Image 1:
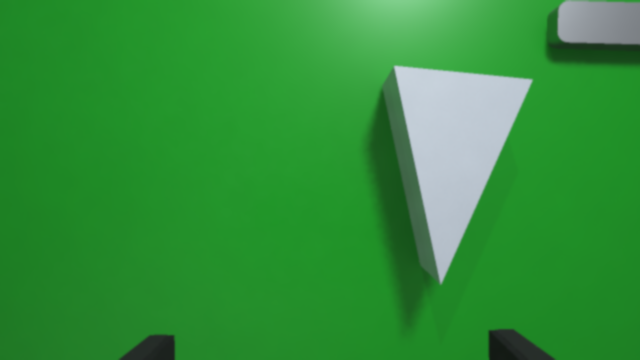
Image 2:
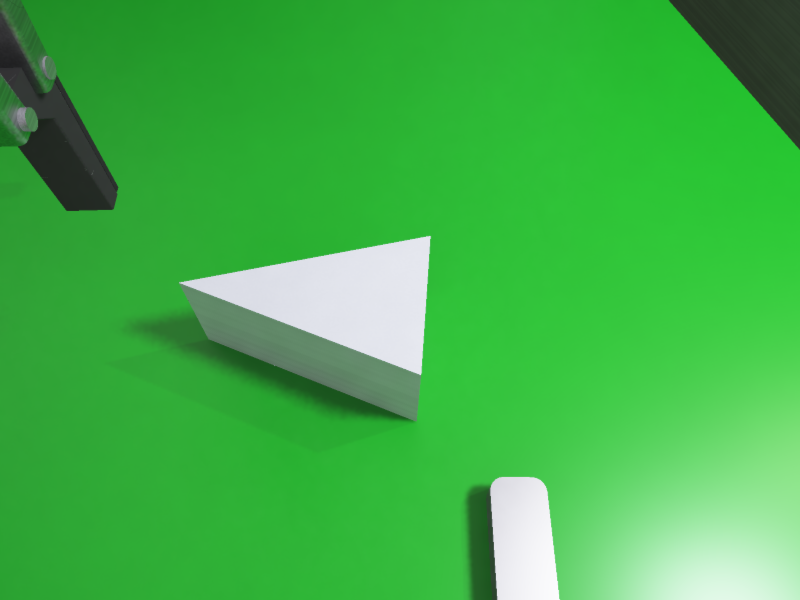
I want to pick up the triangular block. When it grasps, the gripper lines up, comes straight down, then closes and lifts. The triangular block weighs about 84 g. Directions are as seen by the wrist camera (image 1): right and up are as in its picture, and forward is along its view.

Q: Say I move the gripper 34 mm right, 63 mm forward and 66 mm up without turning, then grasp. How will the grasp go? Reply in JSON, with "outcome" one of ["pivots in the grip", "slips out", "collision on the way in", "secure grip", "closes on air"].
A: {"outcome": "secure grip"}

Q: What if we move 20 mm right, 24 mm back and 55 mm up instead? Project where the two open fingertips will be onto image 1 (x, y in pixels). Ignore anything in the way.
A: (228, 163) and (607, 155)

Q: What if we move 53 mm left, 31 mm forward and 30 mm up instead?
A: (53, 240) and (307, 235)

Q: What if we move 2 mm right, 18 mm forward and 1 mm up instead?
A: (198, 333) and (474, 329)
